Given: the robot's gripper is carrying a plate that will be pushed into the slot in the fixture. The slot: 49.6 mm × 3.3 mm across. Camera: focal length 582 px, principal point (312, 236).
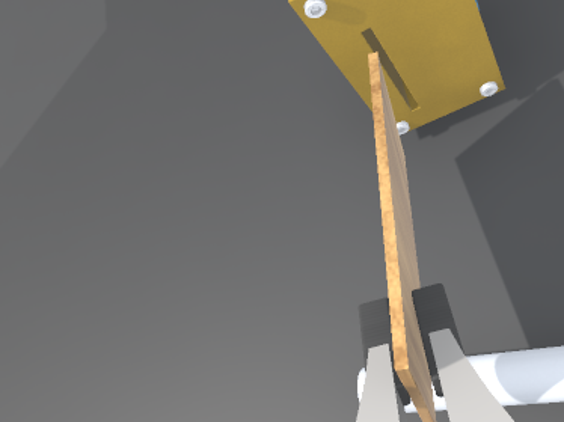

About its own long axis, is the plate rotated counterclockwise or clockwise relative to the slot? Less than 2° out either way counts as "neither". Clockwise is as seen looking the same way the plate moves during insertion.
Clockwise

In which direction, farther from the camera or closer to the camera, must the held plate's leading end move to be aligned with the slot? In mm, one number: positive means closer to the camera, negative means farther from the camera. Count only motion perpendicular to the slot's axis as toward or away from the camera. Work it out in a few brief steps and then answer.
Tip at (388, 109), slot at (393, 74)
Gap along the axis ≈ 12.1 mm
Pushed straight in, it lands at (379, 81)
Its miss has a component of 2.2 px farther from the camera
Scale that way ≈ 1.83 px/mm
Offset = 2.2 / 1.83 = 1.2 mm
So: 1.2

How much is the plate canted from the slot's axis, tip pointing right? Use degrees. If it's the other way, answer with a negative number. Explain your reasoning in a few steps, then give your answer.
Tip at (388, 109)
50 mm back along its center line: (401, 233)
If it were straight, that would be at (427, 241)
The difference has a component of 22.0 px left
At about 3.44 px/mm, that's 22.0 / 3.44 = 6.4 mm
Its rear end leans asin(6.4 / 50) = 7° that way, so its tip points right
So: 7

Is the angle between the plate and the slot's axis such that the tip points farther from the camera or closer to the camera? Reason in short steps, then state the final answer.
If it were straight, the plate would be seen about 55° from end-on
It's seen about 45° from end-on
Its rear end leans 55 - 45 = 10° closer to the camera, so its tip points farther from the camera
So: Farther

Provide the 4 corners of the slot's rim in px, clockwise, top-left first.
(361, 33), (370, 28), (419, 107), (411, 111)

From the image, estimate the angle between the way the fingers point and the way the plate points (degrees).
22°

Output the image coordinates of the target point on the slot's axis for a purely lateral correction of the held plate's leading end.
(402, 102)

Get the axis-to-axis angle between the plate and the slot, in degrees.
13°
